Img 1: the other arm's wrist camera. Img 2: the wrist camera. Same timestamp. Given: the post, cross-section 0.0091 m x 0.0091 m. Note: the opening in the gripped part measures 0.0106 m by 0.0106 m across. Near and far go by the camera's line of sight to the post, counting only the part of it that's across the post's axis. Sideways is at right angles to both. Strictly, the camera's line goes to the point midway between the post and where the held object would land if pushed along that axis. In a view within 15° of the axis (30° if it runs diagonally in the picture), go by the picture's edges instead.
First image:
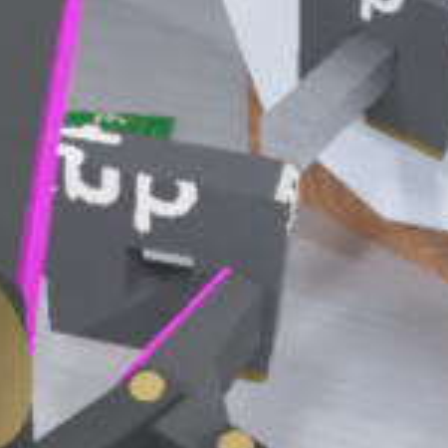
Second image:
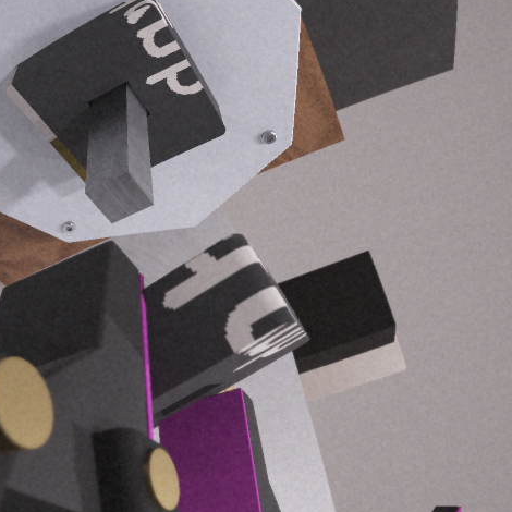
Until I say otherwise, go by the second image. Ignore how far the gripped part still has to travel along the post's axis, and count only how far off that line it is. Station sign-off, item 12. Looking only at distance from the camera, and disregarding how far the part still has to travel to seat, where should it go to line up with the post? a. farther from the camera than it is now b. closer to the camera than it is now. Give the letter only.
a

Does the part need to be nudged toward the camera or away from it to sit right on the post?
Away from it

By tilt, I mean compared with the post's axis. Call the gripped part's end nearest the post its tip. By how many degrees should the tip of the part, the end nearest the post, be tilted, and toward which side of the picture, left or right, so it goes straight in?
24° to the right

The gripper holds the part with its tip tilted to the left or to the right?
The tip is tilted to the left.

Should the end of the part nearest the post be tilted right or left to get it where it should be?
right

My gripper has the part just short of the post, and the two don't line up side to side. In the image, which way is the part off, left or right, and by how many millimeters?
Right, 3.7 mm

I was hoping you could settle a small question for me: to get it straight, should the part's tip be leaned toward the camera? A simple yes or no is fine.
No

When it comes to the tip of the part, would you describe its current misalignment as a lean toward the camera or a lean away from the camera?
Toward

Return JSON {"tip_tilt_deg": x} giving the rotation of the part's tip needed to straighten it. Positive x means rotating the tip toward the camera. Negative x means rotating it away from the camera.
{"tip_tilt_deg": -18}
